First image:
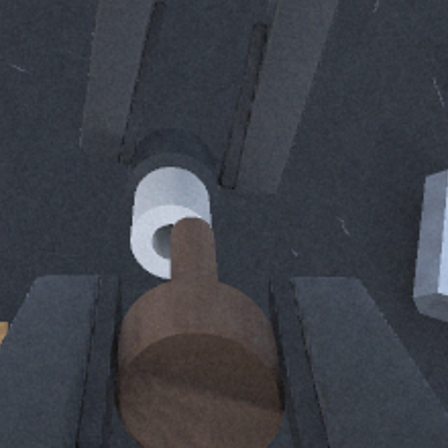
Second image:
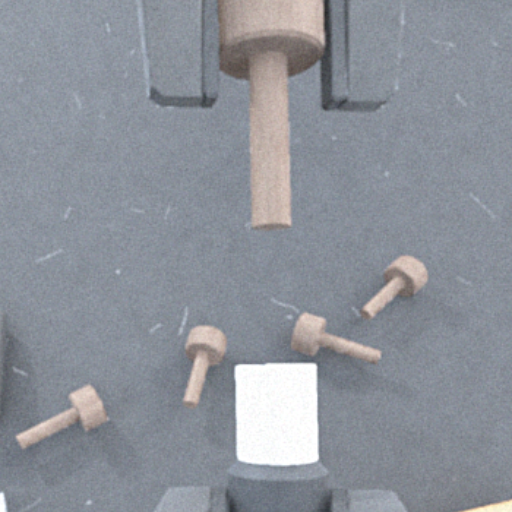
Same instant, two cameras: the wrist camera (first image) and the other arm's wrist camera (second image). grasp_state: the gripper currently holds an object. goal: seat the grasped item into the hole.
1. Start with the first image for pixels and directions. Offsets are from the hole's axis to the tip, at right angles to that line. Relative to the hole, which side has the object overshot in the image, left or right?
Right
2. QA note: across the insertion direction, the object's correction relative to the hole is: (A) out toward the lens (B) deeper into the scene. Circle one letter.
B
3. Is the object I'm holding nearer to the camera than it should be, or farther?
It's nearer than it should be.
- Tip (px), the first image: (192, 236)
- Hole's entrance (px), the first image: (171, 242)
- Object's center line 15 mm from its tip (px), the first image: (194, 308)
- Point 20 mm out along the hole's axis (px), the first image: (170, 326)
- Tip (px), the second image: (271, 227)
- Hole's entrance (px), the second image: (275, 365)
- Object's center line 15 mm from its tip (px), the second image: (268, 107)
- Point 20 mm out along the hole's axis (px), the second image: (272, 220)
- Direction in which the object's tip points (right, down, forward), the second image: [0.02, 1.00, -0.04]
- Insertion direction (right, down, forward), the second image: [0.02, 1.00, -0.04]
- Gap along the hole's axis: 17.2 mm
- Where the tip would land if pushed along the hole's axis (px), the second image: (274, 366)
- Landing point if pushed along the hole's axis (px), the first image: (189, 174)
